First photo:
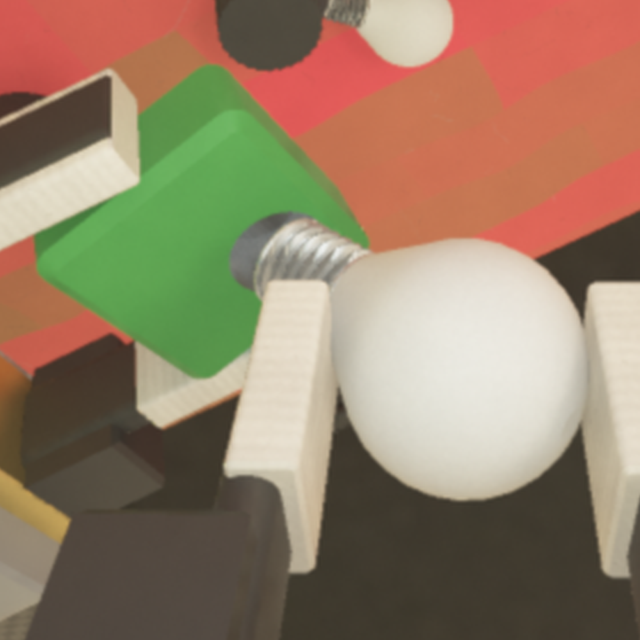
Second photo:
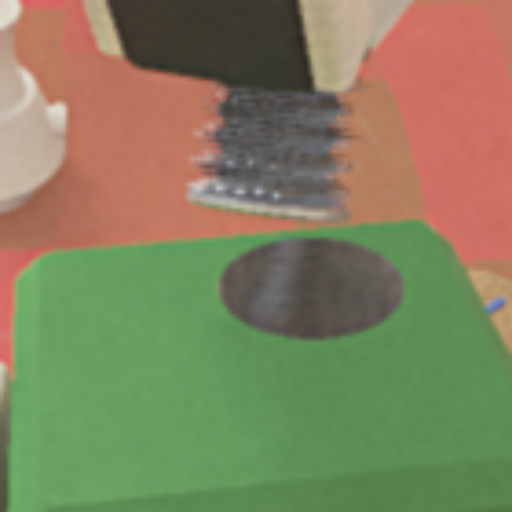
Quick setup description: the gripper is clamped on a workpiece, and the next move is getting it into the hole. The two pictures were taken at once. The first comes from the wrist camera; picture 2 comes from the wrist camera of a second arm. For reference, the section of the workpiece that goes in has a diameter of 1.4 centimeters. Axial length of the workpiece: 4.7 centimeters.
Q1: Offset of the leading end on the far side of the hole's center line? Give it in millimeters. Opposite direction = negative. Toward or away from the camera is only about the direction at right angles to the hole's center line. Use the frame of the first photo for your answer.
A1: -3.6
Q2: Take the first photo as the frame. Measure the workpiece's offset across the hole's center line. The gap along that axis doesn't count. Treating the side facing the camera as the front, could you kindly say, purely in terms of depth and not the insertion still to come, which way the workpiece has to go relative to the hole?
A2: Toward the back
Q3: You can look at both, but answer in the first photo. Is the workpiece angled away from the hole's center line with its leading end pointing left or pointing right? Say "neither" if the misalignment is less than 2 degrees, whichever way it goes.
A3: Left
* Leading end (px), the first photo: (288,261)
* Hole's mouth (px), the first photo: (278,252)
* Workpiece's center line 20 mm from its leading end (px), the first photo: (391,321)
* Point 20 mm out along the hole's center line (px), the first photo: (320,343)
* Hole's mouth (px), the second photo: (311,285)
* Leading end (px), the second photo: (268,210)
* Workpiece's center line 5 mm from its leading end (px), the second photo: (275,149)
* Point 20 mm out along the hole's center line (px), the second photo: (310,62)
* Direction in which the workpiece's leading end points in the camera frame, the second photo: [-0.12, 0.99, -0.02]
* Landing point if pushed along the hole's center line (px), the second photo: (269,277)
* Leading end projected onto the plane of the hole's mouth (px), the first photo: (275,234)
